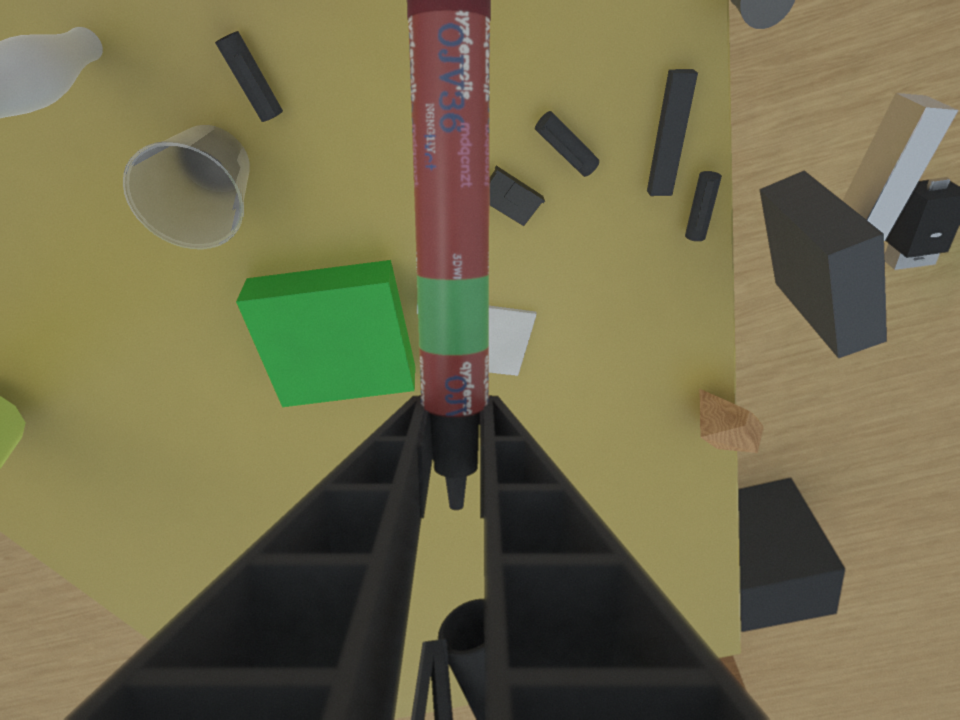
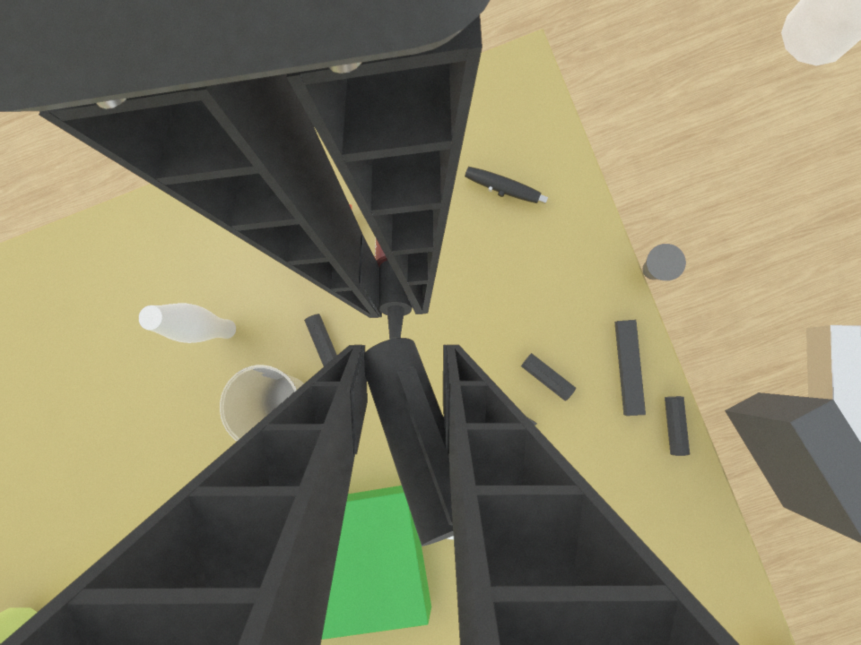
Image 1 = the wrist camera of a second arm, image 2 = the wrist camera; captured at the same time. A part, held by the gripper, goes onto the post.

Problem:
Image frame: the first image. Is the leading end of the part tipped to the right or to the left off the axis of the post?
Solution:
Left
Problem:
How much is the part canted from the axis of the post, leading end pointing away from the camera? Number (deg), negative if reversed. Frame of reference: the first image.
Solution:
-3
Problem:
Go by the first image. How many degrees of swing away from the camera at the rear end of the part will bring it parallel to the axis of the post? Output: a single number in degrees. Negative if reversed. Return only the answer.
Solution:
-3
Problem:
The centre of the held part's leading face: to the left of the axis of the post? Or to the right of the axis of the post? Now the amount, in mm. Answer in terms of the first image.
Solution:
Right, 2.8 mm
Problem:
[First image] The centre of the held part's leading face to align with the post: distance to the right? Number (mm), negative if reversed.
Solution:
-2.8
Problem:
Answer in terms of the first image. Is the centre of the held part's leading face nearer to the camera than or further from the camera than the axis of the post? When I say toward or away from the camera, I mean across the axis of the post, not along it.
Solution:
Nearer
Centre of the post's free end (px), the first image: (456, 506)
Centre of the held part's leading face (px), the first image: (470, 625)
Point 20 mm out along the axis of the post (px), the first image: (457, 578)
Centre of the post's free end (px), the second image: (394, 338)
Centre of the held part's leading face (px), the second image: (387, 351)
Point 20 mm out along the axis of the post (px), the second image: (393, 401)
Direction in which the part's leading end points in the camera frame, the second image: [-0.34, -0.84, 0.42]
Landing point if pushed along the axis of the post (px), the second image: (389, 303)
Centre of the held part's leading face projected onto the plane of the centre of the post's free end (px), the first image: (470, 566)
